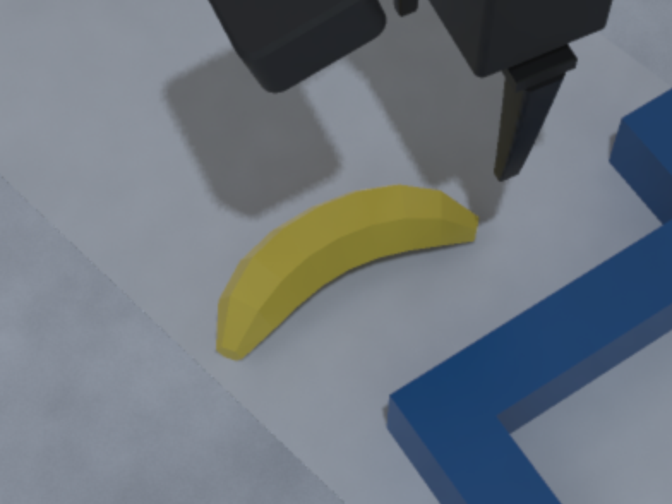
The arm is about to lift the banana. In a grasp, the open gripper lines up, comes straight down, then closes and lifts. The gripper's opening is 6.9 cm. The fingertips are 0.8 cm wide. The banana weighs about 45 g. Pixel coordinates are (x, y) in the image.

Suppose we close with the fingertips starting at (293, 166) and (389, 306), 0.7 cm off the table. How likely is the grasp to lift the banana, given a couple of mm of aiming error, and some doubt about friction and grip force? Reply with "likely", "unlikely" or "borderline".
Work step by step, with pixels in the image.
Way in: clear.
The fingers overlap it by 1.8 cm from their tips.
Width at the pads: 2.9 cm
Once gripped, the pads press on it about 5° from head-on.
Weight: about 45 g
Center of mass: (335, 248), 0.7 cm horizontally from the middle of where it's gripped
The pads can hold that.
Answer: likely
